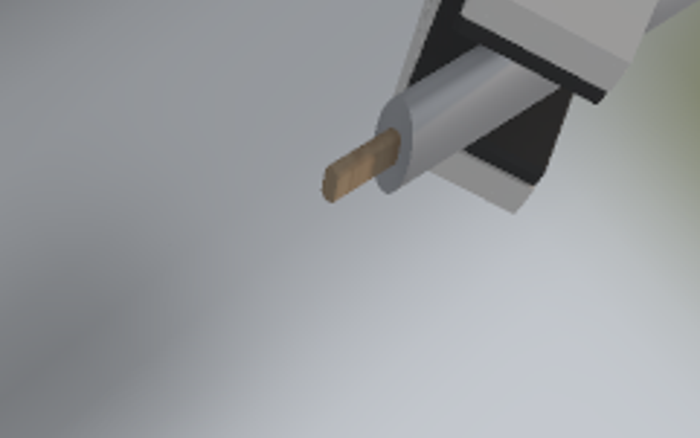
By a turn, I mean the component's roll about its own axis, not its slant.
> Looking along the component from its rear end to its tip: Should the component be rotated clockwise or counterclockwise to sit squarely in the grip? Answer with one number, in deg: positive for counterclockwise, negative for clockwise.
+15
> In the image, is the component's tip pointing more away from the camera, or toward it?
toward
